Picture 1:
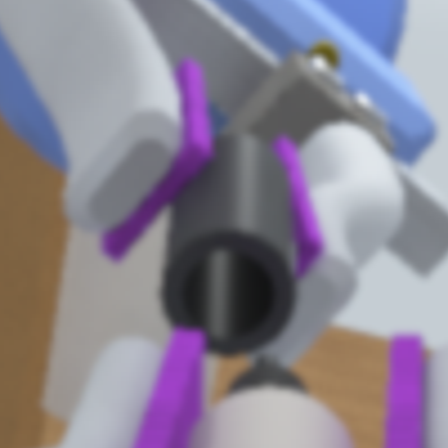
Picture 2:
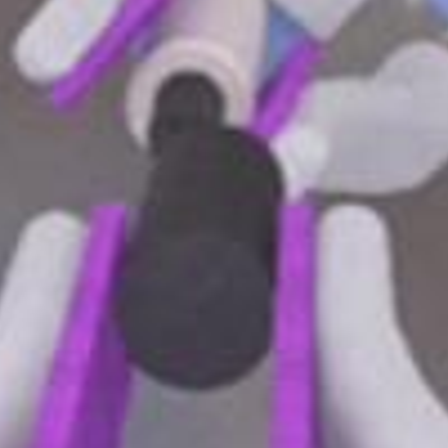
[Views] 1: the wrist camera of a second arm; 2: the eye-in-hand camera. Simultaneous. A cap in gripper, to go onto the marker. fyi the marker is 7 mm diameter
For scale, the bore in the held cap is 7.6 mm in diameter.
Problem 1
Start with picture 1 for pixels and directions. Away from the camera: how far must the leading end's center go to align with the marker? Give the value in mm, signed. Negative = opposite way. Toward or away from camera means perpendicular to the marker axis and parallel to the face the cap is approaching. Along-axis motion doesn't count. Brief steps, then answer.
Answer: Picture 1: leading end at (228, 294), marker at (266, 365)
Picture 2: leading end at (217, 188), marker at (175, 159)
Let g be the gap along the axis, d the offset away from picture 1's camera, and s the offset to the right in picture 1
s ≈ -3.0 mm
In picture 1 it looks 5.8 mm out along the axis: 0.36 g - 0.93 d - 0.02 s = 5.8
In picture 2 it looks 1.5 mm out along the axis: 0.28 g + 0.88 d - 0.39 s = 1.5
Solving: g = 9.3 mm, d = -2.6 mm
=> 2.6

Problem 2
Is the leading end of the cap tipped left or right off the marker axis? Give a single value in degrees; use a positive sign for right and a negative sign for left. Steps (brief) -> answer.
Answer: Leading end at (228, 294)
20 mm back along its center line: (230, 221)
If it were straight, that would be at (230, 221)
The difference has a component of 0.0 px right
At about 11.1 px/mm, that's 0.0 / 11.1 = 0.0 mm
Its tail end leans asin(0.0 / 20) = 0° that way
=> 0
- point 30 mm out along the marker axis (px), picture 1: (264, 245)
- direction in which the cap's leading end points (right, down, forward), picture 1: [0.07, 0.32, -0.94]
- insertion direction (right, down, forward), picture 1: [0.07, 0.32, -0.94]
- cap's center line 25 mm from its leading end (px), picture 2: (199, 290)
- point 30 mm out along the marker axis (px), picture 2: (147, 272)
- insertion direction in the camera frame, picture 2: [0.03, -0.26, 0.97]
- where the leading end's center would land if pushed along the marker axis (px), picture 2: (222, 158)
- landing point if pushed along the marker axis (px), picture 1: (227, 334)

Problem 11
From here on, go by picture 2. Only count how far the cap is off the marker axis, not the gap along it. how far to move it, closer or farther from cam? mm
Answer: farther, 1.0 mm

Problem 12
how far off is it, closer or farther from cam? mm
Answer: closer, 1.0 mm
